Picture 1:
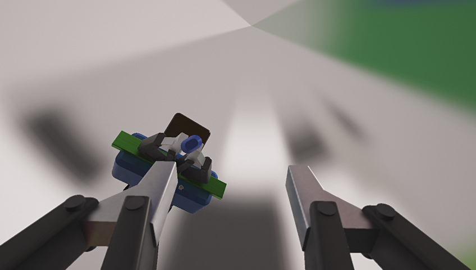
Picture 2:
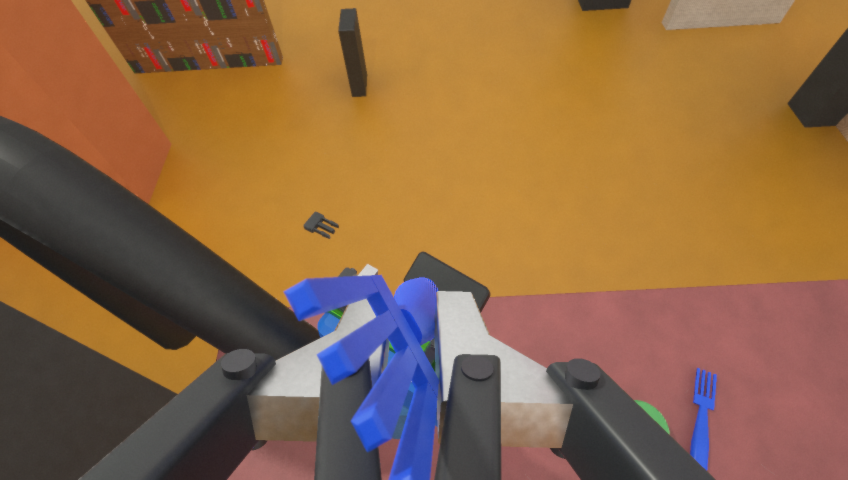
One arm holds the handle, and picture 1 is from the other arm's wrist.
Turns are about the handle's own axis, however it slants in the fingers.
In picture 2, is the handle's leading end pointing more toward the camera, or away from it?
Away
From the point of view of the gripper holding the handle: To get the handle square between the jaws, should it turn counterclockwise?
No
